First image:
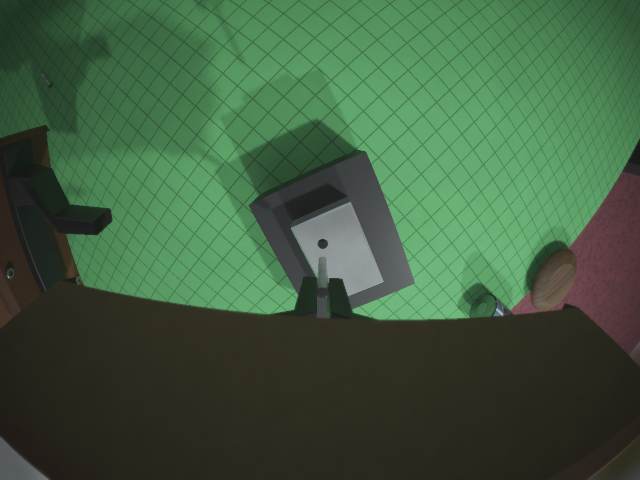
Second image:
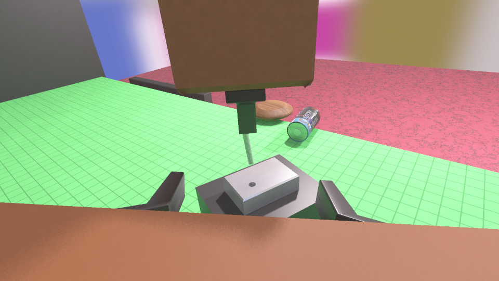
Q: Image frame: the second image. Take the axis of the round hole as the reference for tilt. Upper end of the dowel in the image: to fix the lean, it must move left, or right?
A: right
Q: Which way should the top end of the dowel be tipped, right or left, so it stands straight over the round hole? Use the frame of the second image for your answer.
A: It should be tipped right.
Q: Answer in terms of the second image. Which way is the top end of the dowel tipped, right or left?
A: It's tipped left.
